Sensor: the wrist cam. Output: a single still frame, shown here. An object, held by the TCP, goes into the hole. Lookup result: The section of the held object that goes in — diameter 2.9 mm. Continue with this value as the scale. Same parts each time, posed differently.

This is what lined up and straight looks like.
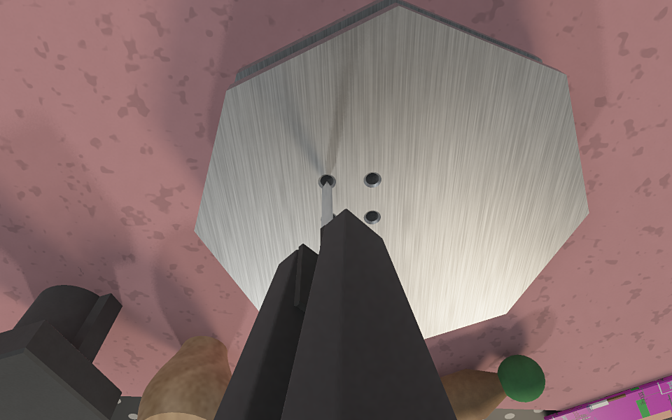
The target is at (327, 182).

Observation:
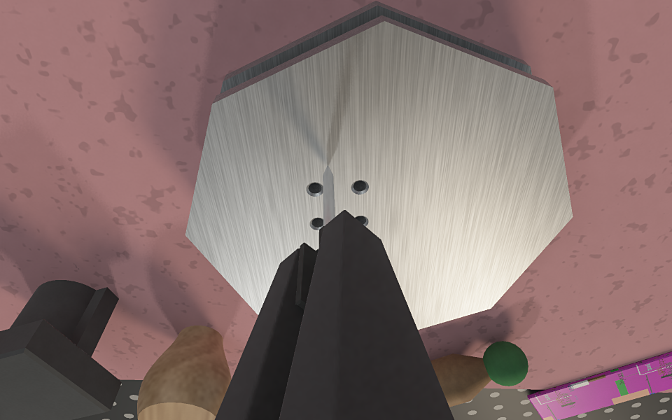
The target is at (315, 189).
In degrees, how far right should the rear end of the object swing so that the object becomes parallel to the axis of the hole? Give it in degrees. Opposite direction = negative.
0
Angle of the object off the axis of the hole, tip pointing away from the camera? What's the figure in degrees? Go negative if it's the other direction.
-5
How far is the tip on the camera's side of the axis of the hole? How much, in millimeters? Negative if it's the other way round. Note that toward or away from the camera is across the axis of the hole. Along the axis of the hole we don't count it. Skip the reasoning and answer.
8.0
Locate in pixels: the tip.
(327, 166)
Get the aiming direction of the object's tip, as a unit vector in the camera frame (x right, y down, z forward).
[-0.03, -0.68, 0.74]
